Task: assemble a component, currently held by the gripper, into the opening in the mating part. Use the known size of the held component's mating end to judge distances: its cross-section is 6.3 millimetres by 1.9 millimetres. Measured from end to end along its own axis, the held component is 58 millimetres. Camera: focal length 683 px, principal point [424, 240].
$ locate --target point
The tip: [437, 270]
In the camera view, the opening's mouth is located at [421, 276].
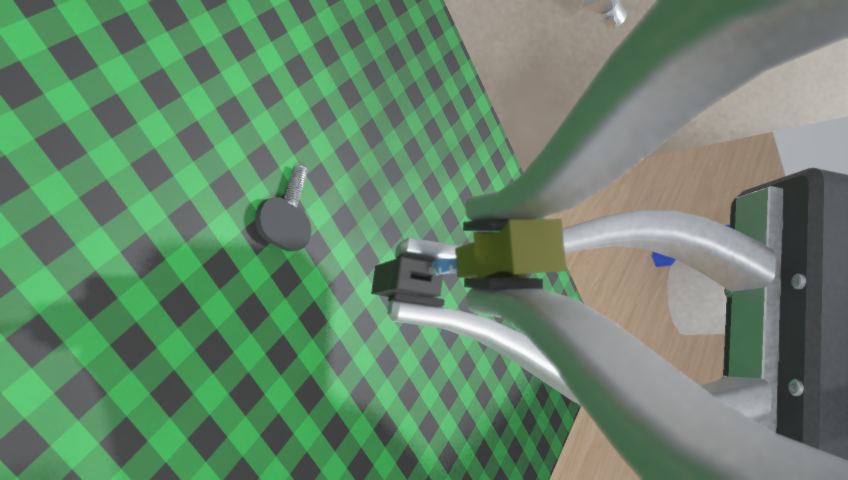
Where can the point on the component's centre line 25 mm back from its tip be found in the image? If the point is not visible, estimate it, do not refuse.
[473, 261]

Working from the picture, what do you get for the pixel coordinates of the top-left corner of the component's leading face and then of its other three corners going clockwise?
[429, 268], [445, 267], [445, 272], [429, 273]

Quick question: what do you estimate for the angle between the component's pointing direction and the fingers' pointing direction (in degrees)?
6

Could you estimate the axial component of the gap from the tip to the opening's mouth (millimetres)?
2.2

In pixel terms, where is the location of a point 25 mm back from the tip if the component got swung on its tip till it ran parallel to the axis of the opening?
[473, 261]

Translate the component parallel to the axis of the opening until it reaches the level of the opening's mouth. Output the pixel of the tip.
[435, 271]

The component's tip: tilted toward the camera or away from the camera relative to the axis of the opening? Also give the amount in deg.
0°

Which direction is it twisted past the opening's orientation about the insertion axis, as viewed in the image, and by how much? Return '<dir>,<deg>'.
counterclockwise,12

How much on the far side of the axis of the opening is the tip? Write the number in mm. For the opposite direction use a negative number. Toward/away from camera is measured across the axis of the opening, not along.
4.5

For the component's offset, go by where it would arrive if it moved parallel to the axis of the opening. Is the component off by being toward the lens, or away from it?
Away from the lens, 4.5 mm.
